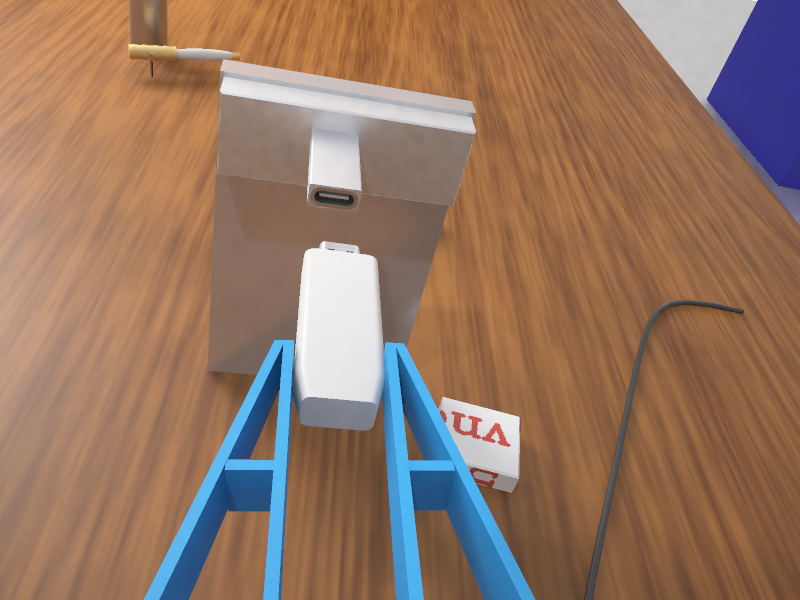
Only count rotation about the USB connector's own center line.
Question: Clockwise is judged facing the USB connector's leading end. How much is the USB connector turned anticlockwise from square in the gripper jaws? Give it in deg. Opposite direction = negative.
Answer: 5
